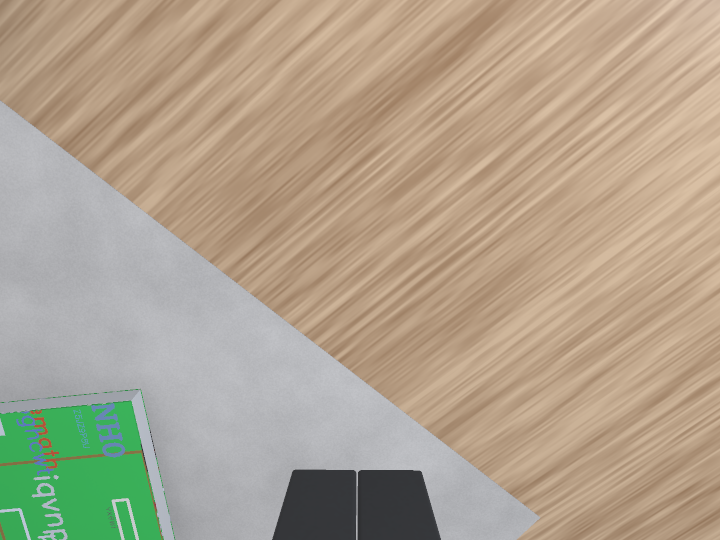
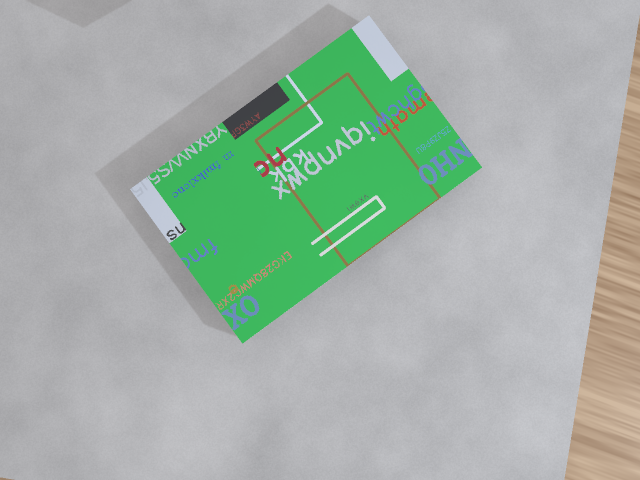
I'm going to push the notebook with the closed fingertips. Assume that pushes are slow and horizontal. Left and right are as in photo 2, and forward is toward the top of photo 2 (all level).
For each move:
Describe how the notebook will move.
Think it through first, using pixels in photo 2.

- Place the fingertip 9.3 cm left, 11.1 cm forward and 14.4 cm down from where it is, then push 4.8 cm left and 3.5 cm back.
Center of mass: (306, 180)
Path: (478, 52) to (376, 126)
Looking along the push, its line passes 0.1 cm right of the center of mass.
That leaves almost no lever to turn it.
Answer: It slides along with almost no turn.
